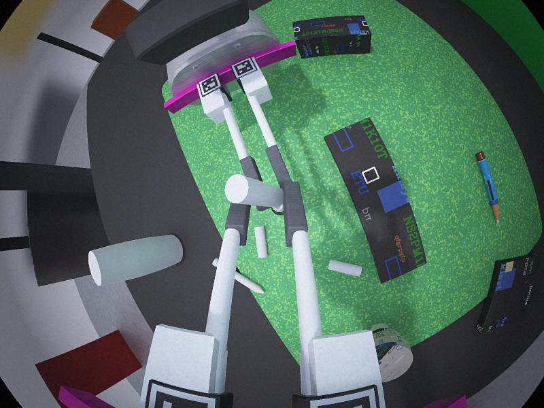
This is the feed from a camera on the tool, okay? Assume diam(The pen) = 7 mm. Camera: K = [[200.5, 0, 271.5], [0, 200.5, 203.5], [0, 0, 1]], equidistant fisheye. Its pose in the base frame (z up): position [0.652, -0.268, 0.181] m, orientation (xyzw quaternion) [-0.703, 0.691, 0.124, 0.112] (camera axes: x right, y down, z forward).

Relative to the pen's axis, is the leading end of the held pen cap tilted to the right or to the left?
right

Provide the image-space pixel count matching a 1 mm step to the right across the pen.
1.8

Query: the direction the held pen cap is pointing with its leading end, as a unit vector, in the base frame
[-0.07, -0.12, -0.99]

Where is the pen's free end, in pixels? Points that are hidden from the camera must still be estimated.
[275, 204]

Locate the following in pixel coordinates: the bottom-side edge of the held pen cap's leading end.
[275, 207]

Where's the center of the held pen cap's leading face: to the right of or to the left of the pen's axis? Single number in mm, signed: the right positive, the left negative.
0

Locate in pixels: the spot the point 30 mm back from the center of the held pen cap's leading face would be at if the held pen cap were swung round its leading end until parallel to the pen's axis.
[262, 188]

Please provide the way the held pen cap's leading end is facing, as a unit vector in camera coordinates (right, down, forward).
[0.44, 0.06, 0.90]

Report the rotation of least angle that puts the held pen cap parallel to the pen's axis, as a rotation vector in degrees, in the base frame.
[15, 2, -1]

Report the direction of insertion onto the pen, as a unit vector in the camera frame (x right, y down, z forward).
[0.19, 0.08, 0.98]

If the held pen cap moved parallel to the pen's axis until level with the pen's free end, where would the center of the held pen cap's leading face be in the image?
[276, 197]

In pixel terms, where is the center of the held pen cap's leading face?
[275, 197]

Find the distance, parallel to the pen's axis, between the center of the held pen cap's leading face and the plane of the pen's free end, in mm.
Unclear when looking along the axis: roughly 0 to 6 mm. A side view would settle it.

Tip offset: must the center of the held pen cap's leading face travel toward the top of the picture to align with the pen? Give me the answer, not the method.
no

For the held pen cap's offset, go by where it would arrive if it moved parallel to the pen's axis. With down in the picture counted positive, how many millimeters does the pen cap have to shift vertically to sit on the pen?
4 mm

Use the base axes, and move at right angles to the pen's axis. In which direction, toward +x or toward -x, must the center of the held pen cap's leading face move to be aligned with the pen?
-x
